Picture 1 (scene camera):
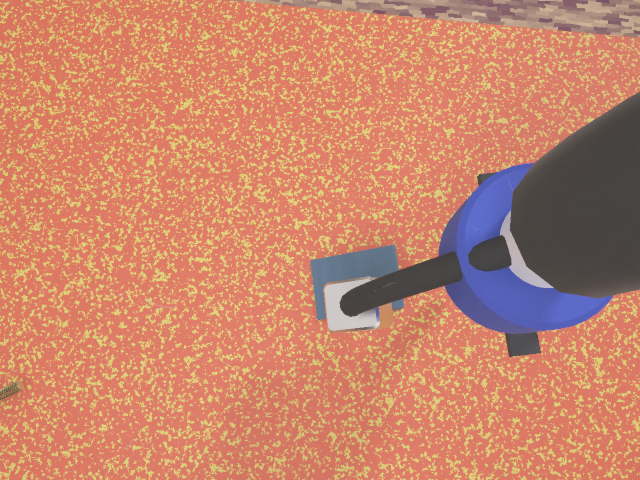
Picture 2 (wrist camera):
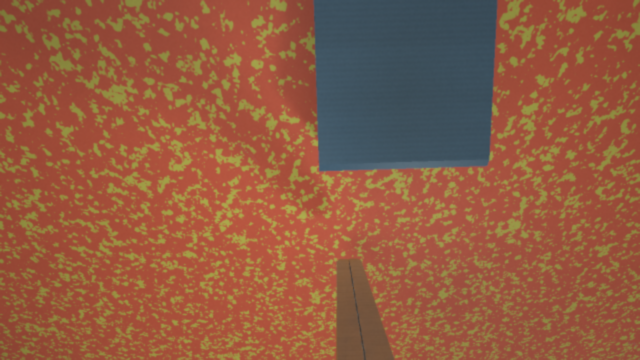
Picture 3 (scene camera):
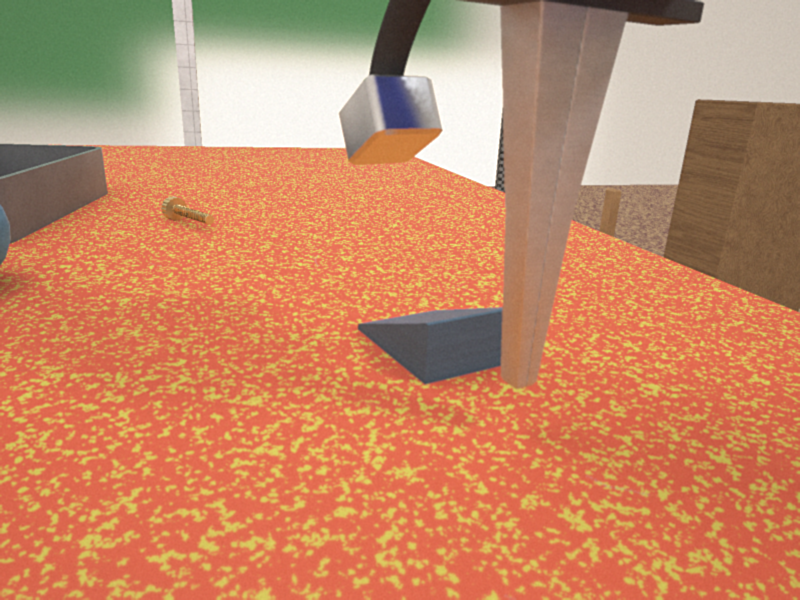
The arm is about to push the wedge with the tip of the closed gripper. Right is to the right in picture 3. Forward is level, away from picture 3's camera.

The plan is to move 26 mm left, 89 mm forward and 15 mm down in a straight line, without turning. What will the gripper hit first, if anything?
The wedge
